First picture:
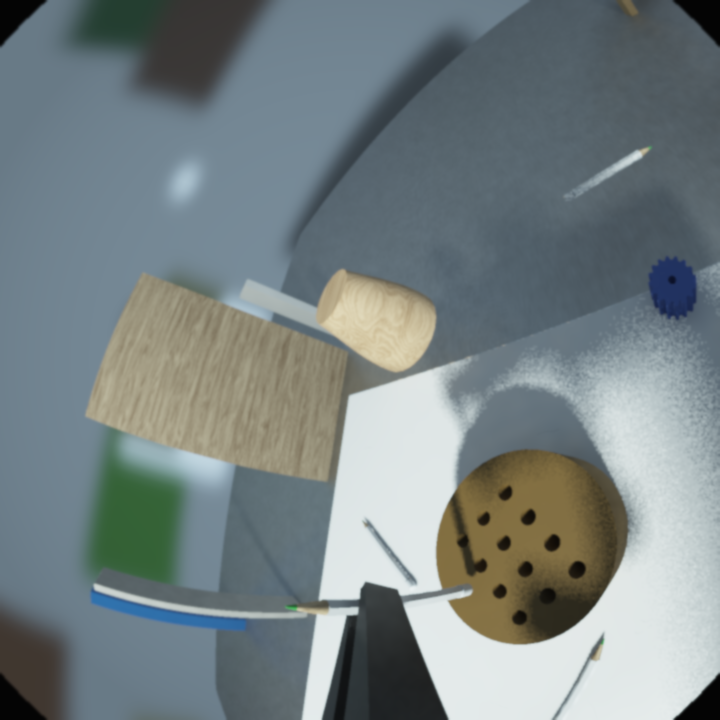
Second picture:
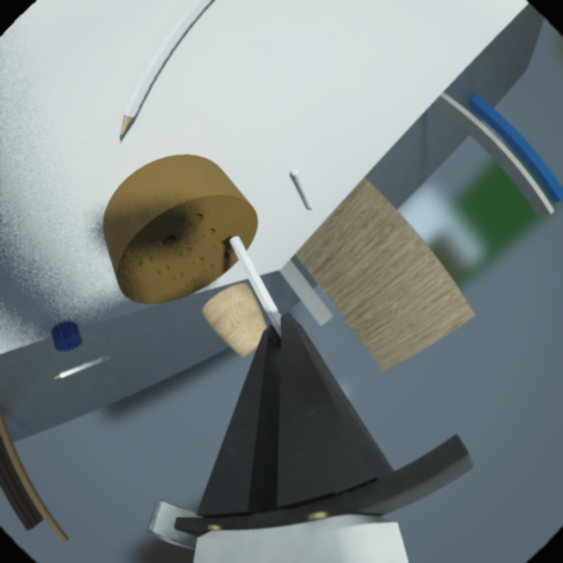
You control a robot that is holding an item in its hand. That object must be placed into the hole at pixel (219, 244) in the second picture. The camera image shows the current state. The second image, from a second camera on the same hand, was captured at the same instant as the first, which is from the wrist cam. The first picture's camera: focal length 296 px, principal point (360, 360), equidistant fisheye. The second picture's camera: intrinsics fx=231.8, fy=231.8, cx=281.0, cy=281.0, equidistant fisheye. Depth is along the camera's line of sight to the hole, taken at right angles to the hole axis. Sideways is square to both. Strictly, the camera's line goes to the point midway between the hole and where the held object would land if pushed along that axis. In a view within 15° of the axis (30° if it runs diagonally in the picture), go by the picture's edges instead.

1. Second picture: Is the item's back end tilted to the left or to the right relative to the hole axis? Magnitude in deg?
left, 7°
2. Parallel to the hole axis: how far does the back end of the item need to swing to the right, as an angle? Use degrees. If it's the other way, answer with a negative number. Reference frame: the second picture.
7
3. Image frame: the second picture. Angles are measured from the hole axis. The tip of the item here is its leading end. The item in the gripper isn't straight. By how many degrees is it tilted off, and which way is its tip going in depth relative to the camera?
2°, tip toward the camera
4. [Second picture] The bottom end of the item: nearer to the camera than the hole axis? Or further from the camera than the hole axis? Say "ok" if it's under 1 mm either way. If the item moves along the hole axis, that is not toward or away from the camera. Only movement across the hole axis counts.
nearer
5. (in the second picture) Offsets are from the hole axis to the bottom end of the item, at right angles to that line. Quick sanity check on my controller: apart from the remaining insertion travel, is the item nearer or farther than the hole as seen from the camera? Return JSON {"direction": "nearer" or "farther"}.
{"direction": "nearer"}
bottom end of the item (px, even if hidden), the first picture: (467, 589)
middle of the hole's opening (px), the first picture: (480, 565)
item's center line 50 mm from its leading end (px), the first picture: (406, 601)
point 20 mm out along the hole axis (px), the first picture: (459, 571)
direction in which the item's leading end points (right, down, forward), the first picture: [0.78, 0.42, 0.47]
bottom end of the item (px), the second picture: (233, 238)
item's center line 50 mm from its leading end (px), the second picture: (267, 302)
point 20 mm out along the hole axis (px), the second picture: (233, 265)
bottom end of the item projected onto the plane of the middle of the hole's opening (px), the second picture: (228, 231)
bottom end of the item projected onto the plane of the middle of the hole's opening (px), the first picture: (475, 586)
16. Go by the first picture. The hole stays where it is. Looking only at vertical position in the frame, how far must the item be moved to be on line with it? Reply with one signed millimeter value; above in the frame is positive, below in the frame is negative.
+11.5 mm
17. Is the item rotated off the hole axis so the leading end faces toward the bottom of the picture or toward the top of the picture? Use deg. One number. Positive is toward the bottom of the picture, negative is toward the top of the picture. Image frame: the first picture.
4
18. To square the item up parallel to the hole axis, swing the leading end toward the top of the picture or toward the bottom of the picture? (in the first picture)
up
